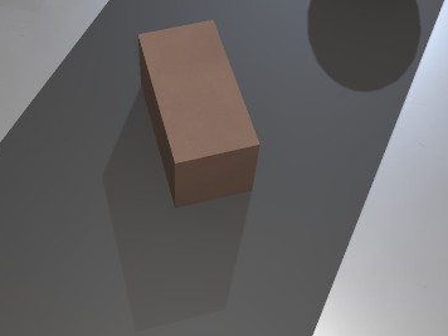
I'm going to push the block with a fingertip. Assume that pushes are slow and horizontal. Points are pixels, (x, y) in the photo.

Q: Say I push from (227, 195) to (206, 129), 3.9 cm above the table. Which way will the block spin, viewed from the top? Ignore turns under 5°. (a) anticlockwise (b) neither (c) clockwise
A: b
